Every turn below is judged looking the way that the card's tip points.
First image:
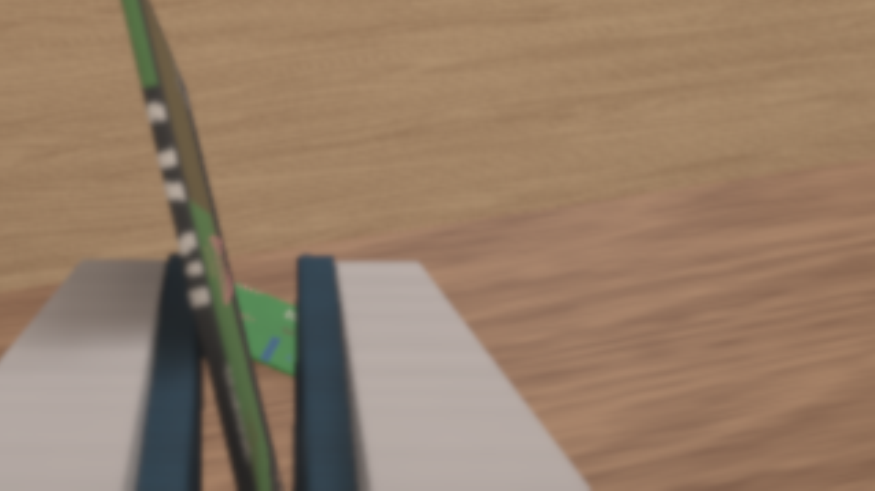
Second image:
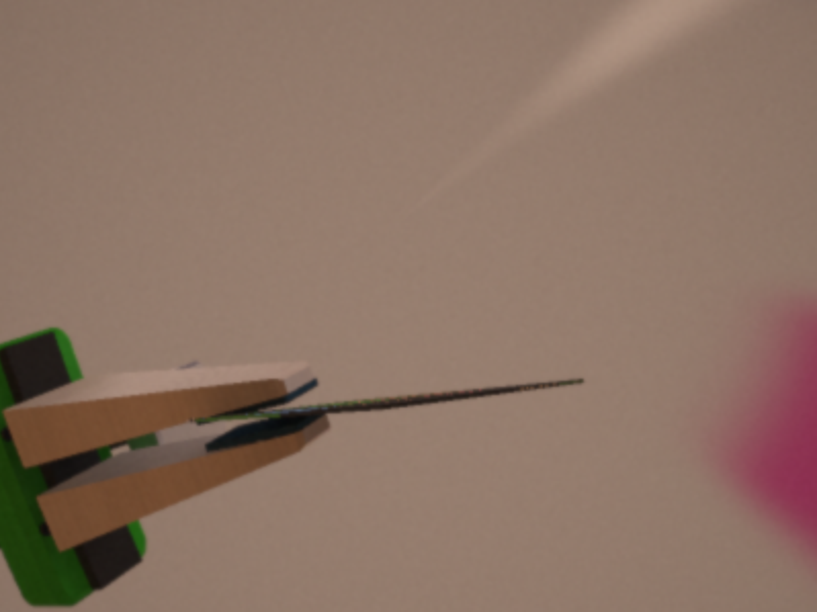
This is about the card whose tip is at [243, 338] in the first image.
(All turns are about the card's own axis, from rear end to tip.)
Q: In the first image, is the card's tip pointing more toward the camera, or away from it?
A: Away

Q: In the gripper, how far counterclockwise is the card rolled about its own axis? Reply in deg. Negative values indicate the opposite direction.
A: 15.6

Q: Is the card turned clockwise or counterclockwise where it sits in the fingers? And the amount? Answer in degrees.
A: 15.6 degrees counterclockwise
